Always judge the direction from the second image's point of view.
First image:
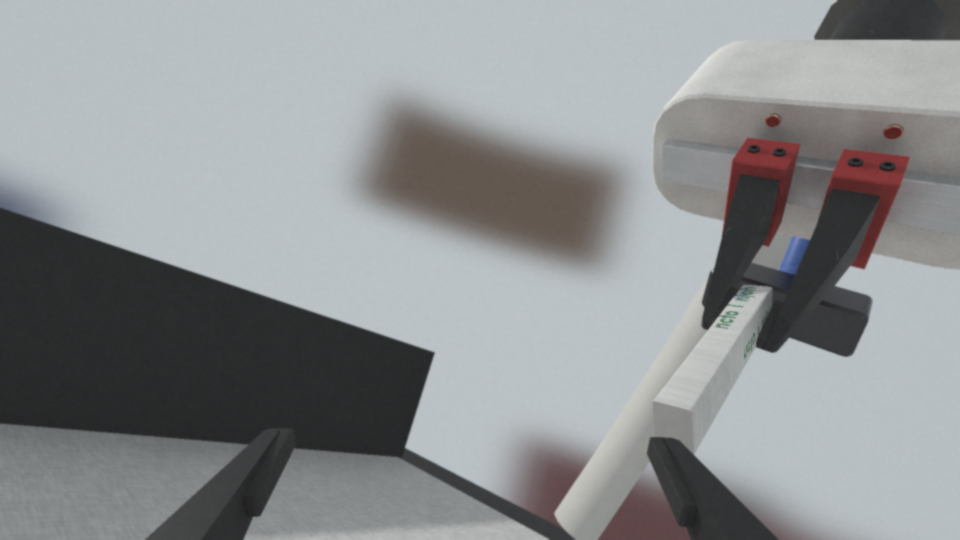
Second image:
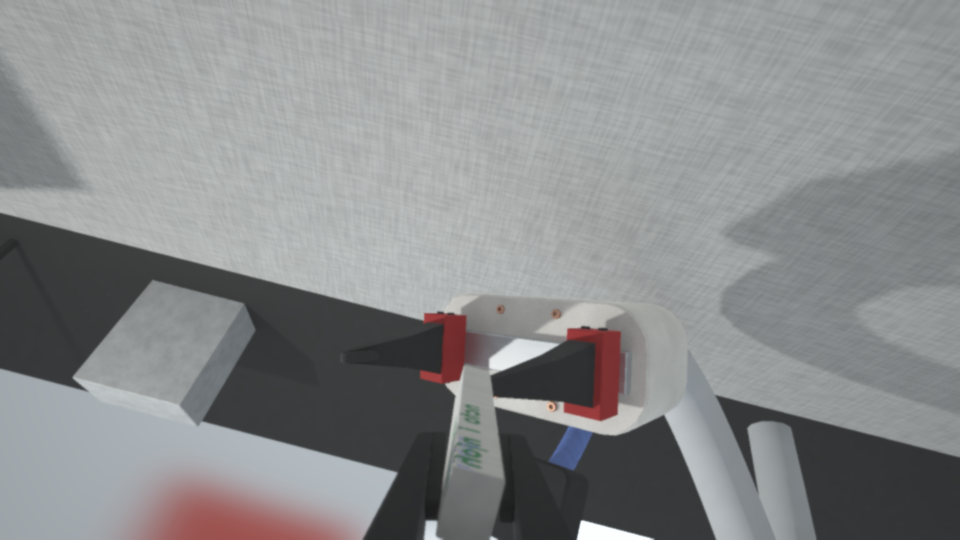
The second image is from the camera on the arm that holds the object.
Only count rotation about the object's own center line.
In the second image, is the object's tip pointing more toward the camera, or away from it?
Away
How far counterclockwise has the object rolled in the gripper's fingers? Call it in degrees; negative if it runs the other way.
-13.6
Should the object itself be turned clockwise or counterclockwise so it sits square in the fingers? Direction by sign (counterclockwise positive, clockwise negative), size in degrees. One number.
13.6
